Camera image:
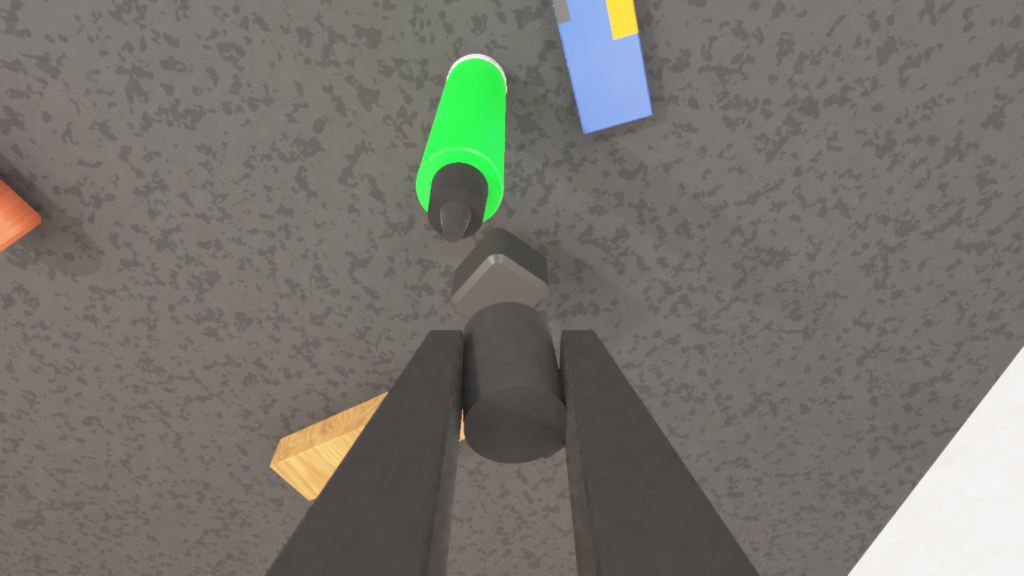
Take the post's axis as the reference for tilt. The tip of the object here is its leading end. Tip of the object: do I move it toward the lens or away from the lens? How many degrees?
Toward the lens, 2°
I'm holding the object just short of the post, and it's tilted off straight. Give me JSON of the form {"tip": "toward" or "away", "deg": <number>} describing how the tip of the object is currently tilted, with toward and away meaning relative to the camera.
{"tip": "away", "deg": 2}
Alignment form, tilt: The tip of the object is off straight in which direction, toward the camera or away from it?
The tip is off straight by 2° away from the camera.
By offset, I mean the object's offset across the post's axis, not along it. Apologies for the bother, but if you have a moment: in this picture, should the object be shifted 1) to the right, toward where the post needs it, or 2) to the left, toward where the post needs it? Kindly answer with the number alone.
2
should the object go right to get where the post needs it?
no
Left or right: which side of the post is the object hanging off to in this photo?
right
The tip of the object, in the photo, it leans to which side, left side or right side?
left
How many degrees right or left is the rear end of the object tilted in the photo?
4° right.
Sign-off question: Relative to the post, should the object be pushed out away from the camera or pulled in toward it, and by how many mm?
In toward the camera, 17.8 mm
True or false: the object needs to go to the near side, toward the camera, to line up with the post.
True
